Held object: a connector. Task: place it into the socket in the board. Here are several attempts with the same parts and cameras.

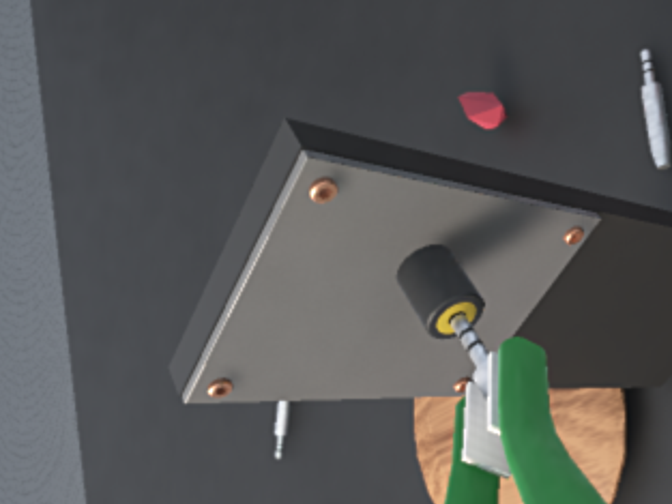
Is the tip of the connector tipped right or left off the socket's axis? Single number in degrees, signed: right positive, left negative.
0

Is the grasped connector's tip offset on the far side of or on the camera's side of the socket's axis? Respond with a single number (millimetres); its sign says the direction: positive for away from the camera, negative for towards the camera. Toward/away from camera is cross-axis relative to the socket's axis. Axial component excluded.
0.0
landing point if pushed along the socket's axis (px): (456, 318)
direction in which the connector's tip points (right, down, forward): [-0.47, -0.72, 0.51]

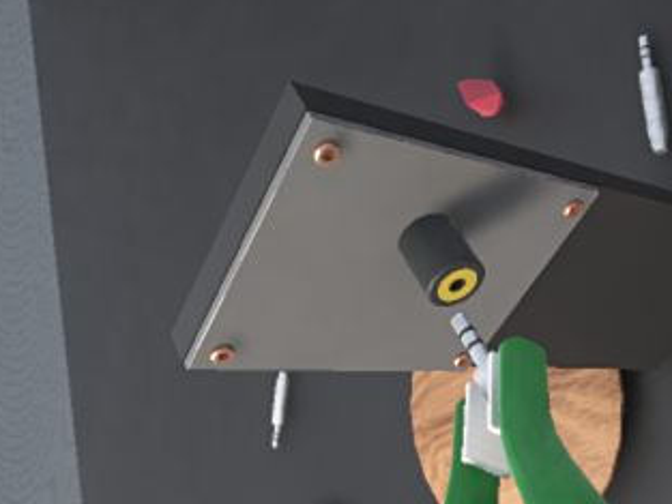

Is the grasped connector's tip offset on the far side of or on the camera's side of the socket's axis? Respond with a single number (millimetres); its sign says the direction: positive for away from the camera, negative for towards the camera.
0.8
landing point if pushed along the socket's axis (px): (444, 296)
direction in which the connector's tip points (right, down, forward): [-0.47, -0.74, 0.48]

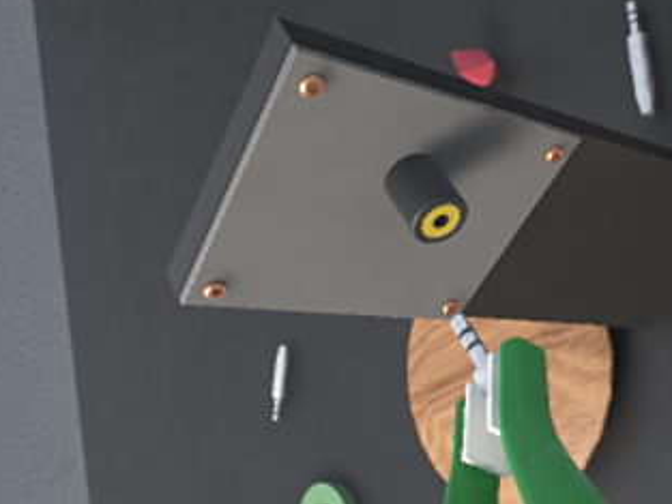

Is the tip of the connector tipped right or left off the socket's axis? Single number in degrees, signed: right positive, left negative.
0

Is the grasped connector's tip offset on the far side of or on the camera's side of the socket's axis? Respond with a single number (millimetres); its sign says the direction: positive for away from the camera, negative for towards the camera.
3.0
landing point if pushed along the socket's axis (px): (413, 249)
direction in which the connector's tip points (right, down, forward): [-0.47, -0.72, 0.51]

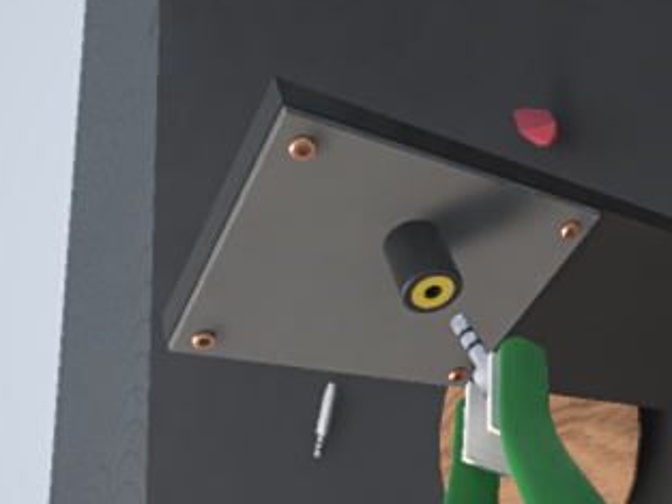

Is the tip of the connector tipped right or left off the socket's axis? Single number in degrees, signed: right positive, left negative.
-7

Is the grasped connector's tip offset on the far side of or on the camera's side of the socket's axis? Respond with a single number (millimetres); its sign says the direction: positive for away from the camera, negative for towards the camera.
2.7
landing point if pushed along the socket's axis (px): (447, 295)
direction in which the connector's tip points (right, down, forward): [-0.47, -0.72, 0.51]

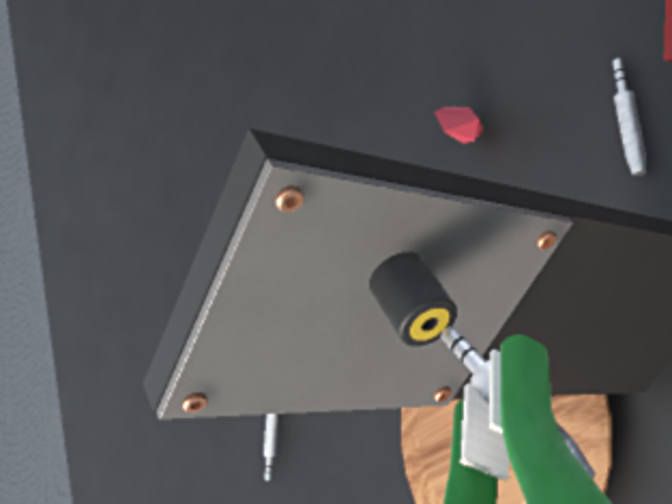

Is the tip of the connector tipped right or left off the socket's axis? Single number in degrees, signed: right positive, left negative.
-7

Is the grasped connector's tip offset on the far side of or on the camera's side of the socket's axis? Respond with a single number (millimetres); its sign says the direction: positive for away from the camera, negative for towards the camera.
2.3
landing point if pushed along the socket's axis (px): (441, 324)
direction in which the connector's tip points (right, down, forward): [-0.58, -0.59, 0.56]

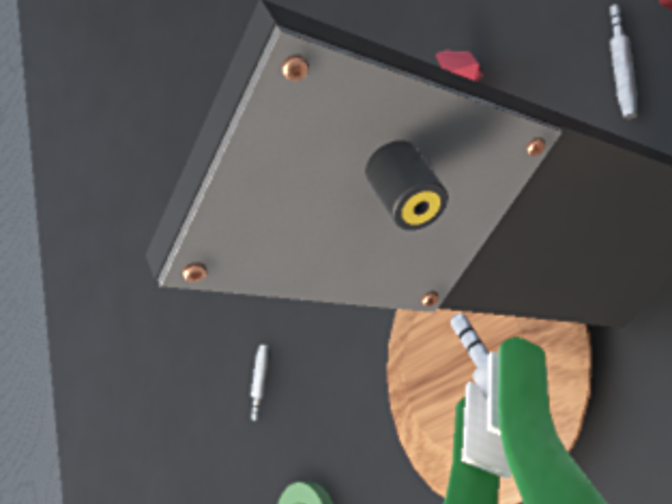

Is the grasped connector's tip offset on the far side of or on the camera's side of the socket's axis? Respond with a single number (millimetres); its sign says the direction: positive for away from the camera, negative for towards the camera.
4.2
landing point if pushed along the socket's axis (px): (404, 234)
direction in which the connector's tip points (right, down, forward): [-0.47, -0.72, 0.50]
